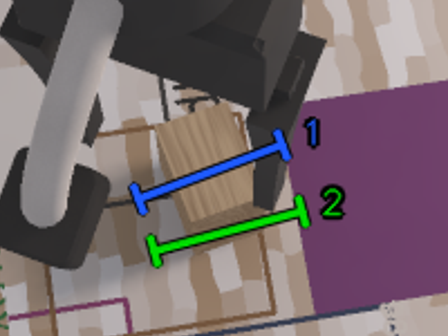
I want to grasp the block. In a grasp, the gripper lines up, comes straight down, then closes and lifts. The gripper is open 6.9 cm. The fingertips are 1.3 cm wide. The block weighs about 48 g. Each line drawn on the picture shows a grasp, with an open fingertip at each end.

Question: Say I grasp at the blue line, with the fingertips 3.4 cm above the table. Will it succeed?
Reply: Yes.
